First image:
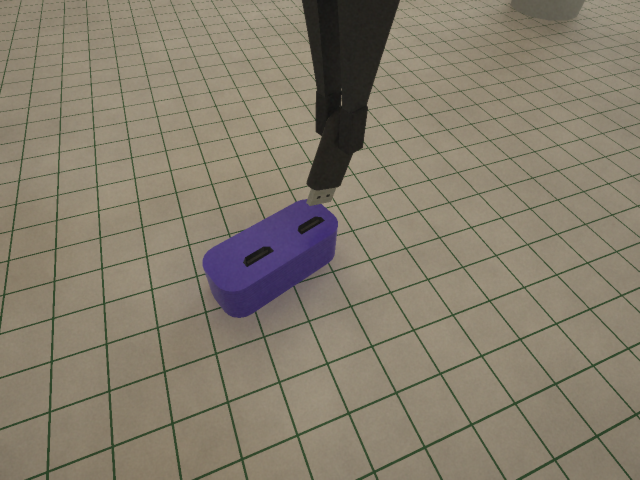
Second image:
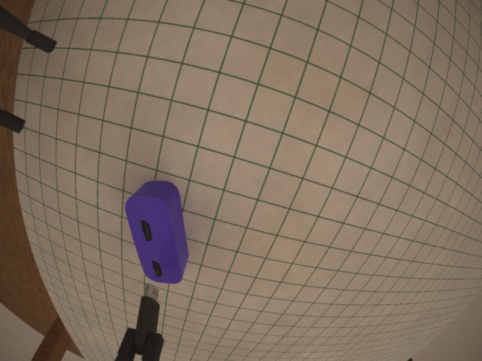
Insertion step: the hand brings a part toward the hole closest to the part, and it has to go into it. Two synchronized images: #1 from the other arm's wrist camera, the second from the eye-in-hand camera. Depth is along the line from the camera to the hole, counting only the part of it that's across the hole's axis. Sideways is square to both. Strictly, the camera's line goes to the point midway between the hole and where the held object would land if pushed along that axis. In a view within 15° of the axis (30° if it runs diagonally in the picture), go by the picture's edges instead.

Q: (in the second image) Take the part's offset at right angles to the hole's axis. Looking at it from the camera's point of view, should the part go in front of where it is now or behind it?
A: front
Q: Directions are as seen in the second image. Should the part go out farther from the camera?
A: No
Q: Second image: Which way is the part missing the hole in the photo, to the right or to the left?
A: It's missing it to the right.
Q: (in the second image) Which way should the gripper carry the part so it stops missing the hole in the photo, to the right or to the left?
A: It should carry it to the left.
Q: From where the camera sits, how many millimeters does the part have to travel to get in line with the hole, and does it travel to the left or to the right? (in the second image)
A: 2.0 mm, to the left
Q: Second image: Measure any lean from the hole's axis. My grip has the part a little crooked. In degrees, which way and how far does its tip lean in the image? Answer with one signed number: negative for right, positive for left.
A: 11°
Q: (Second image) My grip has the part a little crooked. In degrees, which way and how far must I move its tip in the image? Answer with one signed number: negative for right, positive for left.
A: -11°
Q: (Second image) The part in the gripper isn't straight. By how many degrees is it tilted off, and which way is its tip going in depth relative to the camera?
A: 19°, tip toward the camera
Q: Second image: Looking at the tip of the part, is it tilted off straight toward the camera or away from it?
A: Toward
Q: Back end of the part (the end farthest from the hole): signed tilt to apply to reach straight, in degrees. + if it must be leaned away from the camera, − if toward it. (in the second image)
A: -19°
